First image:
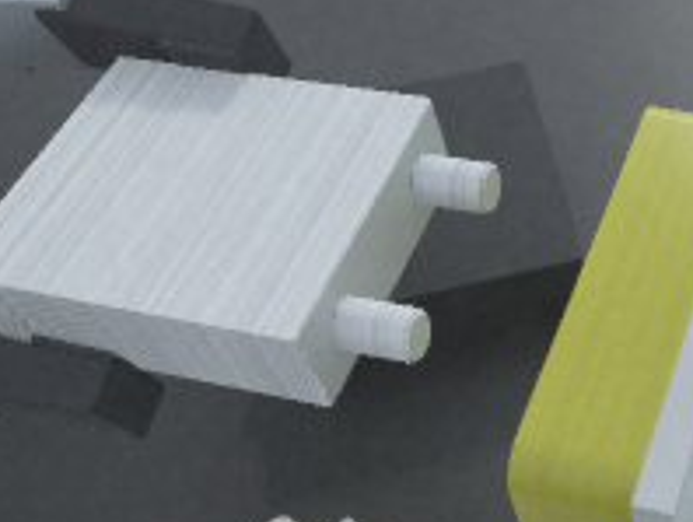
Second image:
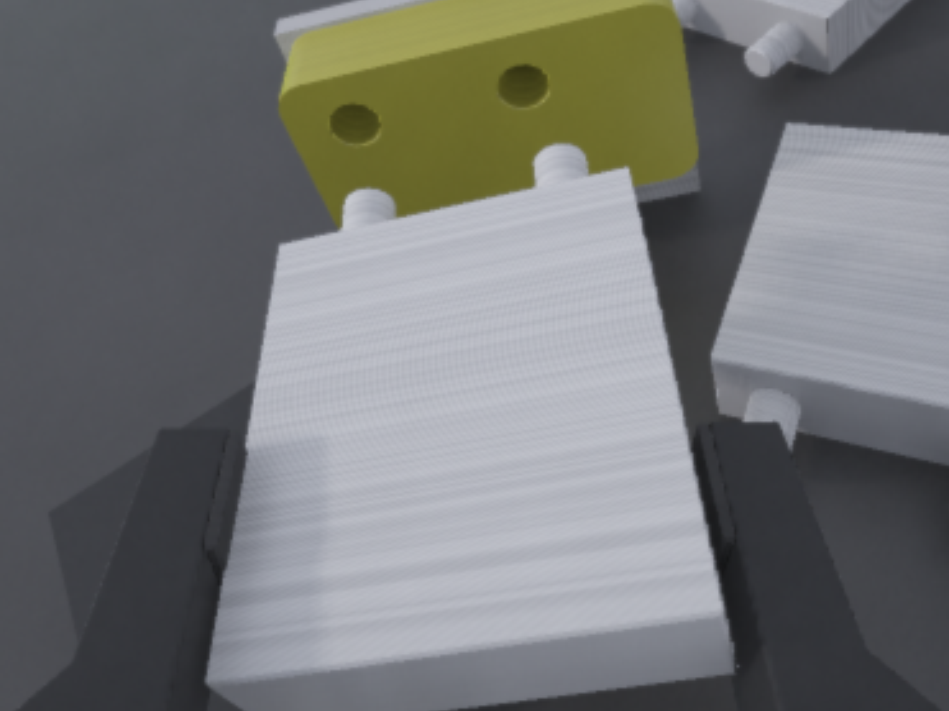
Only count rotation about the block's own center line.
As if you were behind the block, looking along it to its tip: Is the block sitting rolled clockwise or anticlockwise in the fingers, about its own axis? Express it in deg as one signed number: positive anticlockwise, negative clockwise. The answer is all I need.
16
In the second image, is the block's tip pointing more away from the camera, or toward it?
away
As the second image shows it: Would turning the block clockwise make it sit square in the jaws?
yes
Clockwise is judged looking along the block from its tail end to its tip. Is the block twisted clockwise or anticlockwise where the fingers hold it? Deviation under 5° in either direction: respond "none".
anticlockwise
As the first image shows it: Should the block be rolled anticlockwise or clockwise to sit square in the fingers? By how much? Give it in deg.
16° anticlockwise
